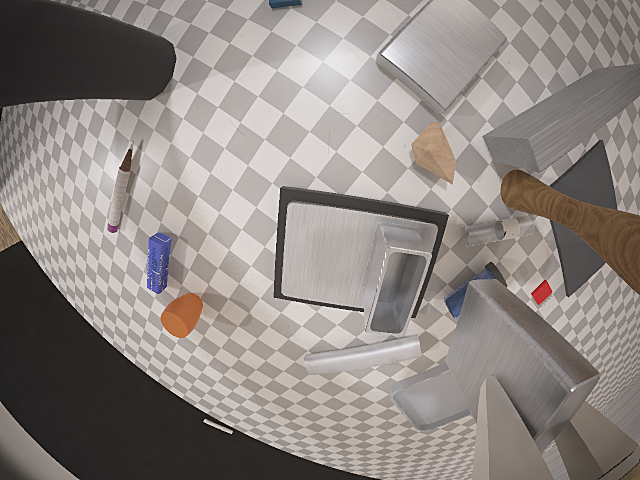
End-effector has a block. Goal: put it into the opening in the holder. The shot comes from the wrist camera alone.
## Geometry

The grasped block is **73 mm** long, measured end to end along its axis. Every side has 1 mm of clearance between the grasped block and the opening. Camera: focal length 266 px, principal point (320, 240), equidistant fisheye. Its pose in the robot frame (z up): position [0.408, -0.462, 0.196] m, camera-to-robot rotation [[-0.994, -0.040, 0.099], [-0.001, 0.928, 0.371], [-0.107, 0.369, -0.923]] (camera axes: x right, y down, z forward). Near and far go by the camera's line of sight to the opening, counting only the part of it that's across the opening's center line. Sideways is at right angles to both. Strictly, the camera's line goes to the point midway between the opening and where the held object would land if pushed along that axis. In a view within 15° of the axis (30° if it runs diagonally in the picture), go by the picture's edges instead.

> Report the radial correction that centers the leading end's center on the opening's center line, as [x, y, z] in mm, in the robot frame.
[37.6, -2.2, 0.0]
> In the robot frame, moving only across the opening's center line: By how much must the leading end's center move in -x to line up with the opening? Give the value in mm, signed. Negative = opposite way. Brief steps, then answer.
Move right ≈ -31.3 mm, along [-0.86, -0.51, 0.00]
Move away from the camera ≈ -21.0 mm, along [-0.51, 0.86, 0.00]
x: -31.3 × -0.86 + -21.0 × -0.51 = 37.6 mm
Answer: -37.6
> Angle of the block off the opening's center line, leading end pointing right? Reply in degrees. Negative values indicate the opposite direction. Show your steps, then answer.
Leading end at (471, 323)
50 mm back along its center line: (521, 391)
If it were straight, that would be at (508, 400)
The difference has a component of 14.7 px right
At about 2.53 px/mm, that's 14.7 / 2.53 = 5.8 mm
Its back end leans asin(5.8 / 50) = 7° that way, so its leading end points left
Answer: -7
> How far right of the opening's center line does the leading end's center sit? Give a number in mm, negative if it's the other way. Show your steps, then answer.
Leading end at (471, 323), opening at (397, 296)
Gap along the axis ≈ 21.6 mm
Pushed straight in, it lands at (458, 300)
Its miss has a component of 55.2 px right
Scale that way ≈ 1.76 px/mm
Offset = 55.2 / 1.76 = 31.4 mm
Answer: 31.4
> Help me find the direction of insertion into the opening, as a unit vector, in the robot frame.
[0.00, 0.00, -1.00]
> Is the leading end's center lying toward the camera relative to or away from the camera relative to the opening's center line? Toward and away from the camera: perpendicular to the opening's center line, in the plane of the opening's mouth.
away
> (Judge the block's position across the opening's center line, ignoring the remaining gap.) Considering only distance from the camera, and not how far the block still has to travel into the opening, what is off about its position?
It is too far from the camera
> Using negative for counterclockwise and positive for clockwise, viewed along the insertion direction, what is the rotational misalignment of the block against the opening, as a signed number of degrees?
-6°
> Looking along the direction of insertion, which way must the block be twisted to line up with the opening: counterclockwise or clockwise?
clockwise
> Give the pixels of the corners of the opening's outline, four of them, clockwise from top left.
(390, 250), (428, 256), (401, 334), (368, 330)
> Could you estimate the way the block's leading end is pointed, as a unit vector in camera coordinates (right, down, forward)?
[0.02, -0.29, 0.96]
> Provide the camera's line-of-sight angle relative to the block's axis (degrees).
46°
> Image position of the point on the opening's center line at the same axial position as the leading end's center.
(403, 321)
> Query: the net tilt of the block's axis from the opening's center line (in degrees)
7°
